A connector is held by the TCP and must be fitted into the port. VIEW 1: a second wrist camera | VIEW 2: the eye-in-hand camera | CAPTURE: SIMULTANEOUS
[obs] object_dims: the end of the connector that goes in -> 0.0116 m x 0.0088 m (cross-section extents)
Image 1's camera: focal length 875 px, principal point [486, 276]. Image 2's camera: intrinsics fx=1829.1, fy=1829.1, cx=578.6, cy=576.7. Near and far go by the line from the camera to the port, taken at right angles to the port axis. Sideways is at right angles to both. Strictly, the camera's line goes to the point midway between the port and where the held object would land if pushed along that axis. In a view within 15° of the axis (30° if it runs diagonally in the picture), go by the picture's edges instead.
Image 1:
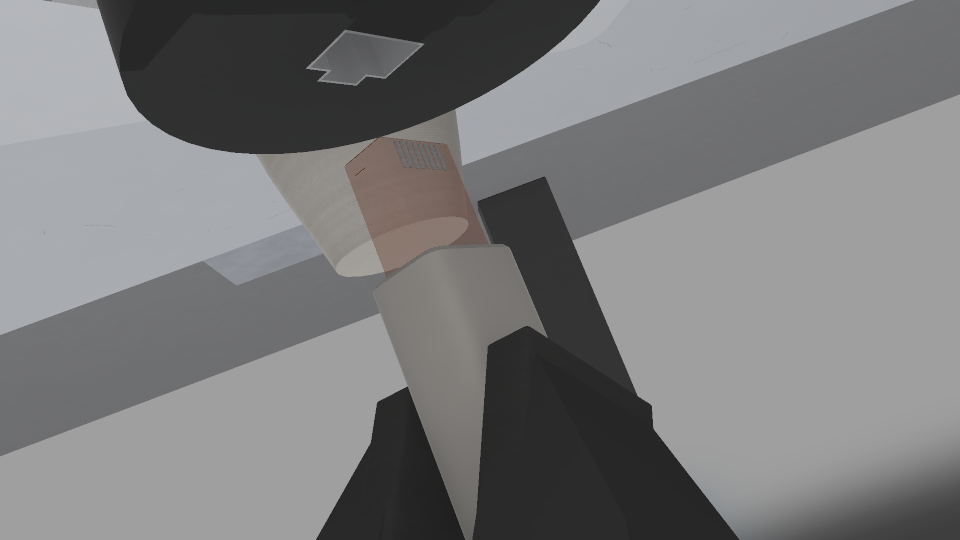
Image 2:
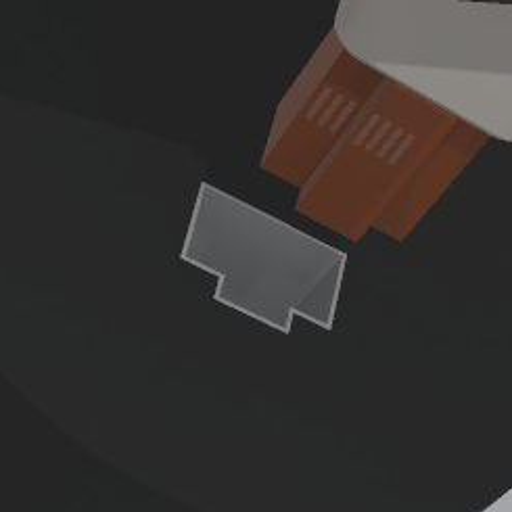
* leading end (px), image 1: [396, 153]
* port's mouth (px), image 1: [366, 55]
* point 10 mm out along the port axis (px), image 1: [394, 127]
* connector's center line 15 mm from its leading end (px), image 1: [440, 265]
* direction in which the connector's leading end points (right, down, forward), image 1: [-0.37, -0.90, 0.24]
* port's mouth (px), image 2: [266, 256]
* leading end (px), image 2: [338, 175]
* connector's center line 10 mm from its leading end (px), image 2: [403, 91]
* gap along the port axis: 13.0 mm
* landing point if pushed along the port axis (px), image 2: [262, 266]
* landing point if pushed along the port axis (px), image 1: [360, 60]
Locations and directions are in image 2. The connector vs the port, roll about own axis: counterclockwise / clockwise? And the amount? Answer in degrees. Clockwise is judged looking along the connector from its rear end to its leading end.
2° clockwise
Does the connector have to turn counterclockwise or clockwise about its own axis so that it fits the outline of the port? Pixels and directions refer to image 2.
counterclockwise
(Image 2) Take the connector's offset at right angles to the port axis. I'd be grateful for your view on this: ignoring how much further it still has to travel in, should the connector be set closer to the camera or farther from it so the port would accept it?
farther
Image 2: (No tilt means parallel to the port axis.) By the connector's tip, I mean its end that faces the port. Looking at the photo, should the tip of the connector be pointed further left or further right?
It should be pointed further left.
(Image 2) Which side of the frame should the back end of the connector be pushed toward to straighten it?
Right
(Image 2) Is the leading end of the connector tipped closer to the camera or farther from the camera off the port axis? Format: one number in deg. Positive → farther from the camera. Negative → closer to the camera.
-1
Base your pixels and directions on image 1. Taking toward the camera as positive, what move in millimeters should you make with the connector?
0.6 mm
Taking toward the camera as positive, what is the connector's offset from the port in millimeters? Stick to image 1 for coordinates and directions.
-0.6 mm
